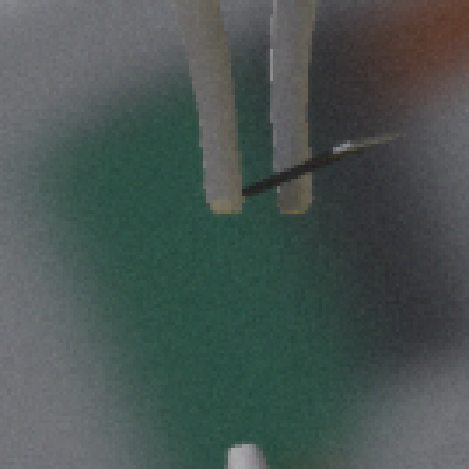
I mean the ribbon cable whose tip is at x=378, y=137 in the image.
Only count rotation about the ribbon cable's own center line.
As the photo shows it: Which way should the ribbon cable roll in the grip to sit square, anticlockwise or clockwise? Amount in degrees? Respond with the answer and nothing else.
Clockwise, 10°

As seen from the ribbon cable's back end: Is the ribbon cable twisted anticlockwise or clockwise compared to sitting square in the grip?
Clockwise
